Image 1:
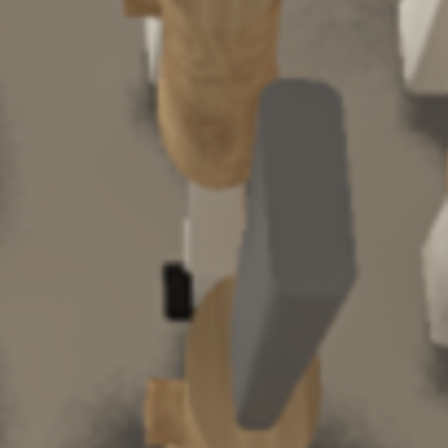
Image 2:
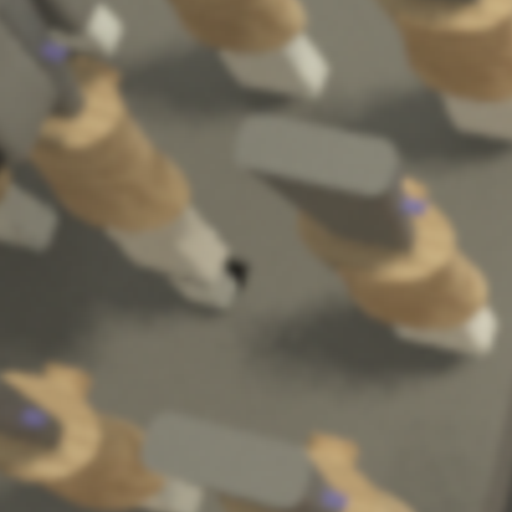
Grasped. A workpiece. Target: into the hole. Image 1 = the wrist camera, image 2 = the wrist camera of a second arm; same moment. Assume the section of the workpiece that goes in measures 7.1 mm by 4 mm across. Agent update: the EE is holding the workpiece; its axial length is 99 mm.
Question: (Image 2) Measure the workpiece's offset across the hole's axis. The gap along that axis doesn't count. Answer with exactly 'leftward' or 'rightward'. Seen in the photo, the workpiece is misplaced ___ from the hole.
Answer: leftward

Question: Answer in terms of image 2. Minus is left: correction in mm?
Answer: 0.9 mm

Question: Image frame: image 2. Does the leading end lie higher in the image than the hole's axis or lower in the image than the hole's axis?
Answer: Lower

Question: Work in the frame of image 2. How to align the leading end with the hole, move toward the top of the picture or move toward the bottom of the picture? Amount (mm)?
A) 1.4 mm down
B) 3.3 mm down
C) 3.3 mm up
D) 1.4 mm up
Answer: C

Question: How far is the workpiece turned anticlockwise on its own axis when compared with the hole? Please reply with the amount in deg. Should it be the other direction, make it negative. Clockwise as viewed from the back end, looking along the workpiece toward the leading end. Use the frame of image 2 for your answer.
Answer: -4

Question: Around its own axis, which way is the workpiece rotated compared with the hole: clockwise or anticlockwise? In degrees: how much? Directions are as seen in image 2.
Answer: 4° clockwise

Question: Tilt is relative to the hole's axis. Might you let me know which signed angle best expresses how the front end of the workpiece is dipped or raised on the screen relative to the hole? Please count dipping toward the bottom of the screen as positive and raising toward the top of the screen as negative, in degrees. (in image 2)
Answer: +6°

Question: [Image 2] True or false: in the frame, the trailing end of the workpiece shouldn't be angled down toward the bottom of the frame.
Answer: False
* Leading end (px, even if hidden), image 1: (214, 283)
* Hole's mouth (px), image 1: (183, 291)
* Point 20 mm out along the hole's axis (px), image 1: (199, 204)
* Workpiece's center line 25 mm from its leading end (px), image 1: (216, 180)
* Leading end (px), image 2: (211, 291)
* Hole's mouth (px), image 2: (221, 272)
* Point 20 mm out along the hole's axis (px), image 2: (183, 237)
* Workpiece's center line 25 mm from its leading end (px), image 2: (159, 231)
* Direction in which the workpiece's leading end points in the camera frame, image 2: [0.22, 0.50, 0.84]
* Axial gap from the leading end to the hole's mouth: 1.9 mm
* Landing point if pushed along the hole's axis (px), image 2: (215, 294)
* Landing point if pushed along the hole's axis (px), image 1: (212, 291)

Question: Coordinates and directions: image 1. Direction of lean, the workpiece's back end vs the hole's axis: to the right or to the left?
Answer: Left

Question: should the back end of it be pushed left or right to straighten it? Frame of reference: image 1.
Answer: right
